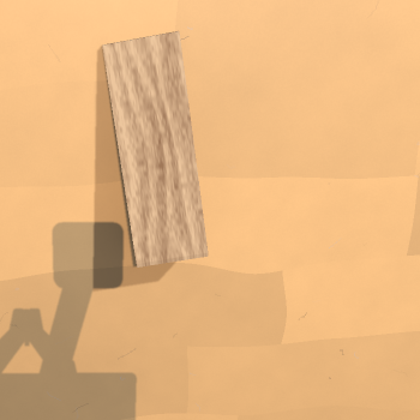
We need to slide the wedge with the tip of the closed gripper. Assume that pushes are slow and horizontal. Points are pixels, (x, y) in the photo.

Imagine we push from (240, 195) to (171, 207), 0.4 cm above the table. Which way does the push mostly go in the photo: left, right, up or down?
left

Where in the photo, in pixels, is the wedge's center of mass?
(159, 179)

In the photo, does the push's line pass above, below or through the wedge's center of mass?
Below it

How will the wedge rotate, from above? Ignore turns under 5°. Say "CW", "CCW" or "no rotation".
CW
